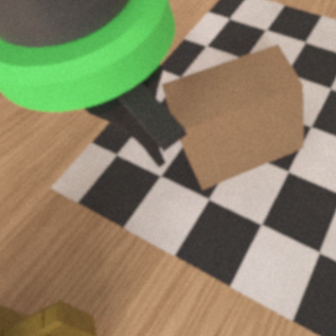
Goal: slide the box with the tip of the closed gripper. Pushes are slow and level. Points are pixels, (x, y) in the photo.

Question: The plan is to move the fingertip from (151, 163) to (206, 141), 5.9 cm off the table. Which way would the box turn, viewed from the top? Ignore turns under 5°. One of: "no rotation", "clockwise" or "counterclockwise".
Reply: counterclockwise
